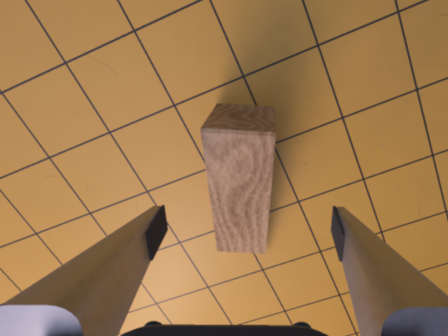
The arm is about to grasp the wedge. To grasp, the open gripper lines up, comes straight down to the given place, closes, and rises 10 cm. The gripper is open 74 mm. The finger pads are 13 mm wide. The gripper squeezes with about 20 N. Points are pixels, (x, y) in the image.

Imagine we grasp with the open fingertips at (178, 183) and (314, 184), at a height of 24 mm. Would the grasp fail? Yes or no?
No
